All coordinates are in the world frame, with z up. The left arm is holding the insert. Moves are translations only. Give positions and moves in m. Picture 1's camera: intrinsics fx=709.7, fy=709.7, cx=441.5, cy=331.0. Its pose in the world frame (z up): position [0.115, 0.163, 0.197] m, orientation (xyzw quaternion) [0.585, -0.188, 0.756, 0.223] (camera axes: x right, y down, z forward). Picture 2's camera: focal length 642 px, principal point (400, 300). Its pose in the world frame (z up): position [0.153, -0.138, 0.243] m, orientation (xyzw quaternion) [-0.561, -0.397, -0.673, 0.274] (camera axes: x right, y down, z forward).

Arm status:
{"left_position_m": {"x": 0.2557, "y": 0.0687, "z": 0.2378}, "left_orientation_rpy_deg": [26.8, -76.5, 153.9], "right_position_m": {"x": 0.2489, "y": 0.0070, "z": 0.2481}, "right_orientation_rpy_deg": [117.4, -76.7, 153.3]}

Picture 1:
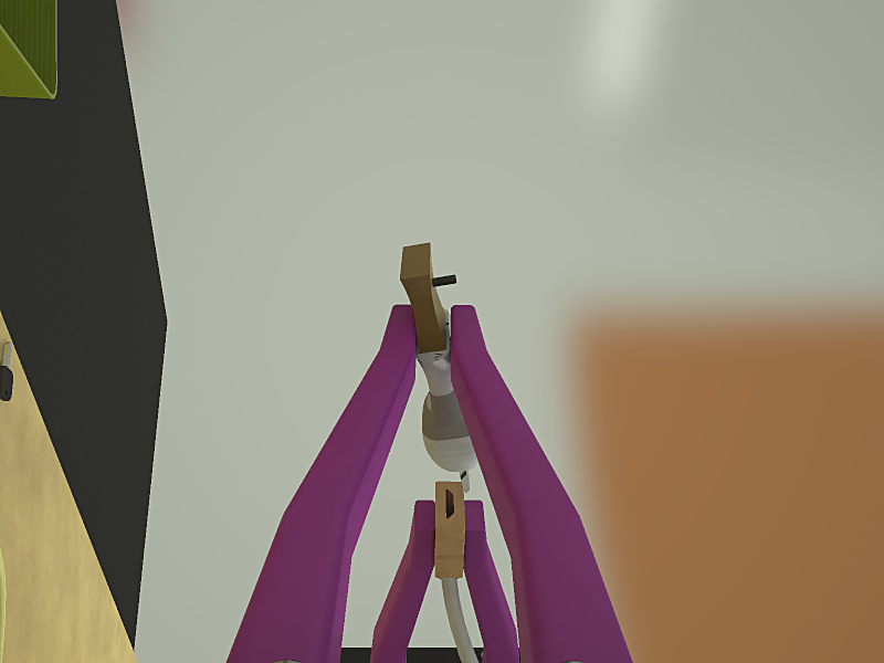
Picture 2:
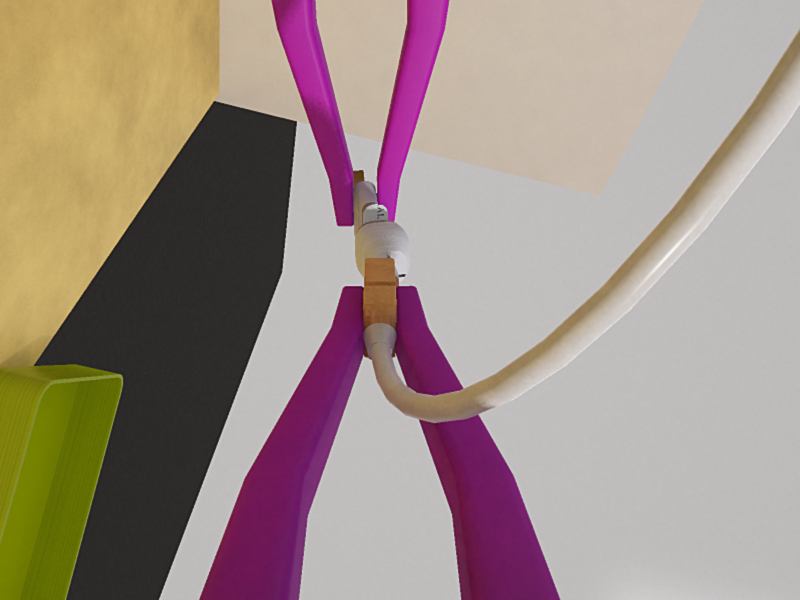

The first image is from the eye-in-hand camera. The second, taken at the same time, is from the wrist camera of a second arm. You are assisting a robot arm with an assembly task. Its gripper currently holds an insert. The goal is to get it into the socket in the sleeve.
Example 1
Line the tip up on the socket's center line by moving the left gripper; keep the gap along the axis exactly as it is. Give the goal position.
{"x": 0.2534, "y": 0.0681, "z": 0.2323}
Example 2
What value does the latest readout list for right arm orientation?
[117.4, -76.7, 153.3]
